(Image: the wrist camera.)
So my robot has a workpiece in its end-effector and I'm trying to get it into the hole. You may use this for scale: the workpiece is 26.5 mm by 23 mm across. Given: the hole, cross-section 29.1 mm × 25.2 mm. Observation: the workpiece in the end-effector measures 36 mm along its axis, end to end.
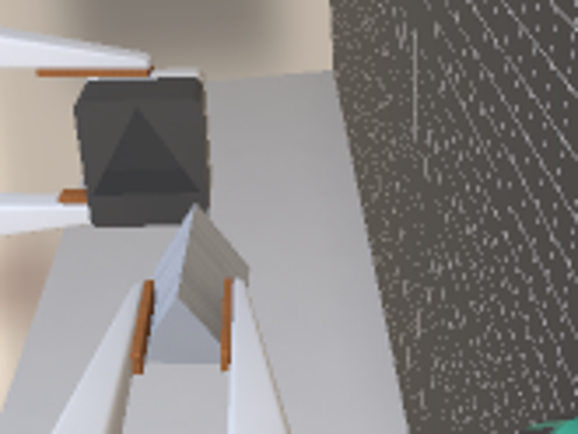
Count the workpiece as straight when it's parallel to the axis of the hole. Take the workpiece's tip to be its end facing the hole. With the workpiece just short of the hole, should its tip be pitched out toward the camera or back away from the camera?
Back away from the camera
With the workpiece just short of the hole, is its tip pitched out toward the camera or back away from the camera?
Out toward the camera
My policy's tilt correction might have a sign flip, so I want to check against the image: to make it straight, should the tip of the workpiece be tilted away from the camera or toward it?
The tip should be tilted away from the camera.
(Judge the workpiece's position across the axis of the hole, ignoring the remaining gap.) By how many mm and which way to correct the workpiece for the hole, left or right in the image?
19 mm left
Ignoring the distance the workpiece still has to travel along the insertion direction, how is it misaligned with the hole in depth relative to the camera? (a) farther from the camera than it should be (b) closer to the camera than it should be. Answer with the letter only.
a
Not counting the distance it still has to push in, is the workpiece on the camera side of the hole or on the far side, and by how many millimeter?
On the far side, 20 mm.
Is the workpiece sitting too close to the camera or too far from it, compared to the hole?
Too far
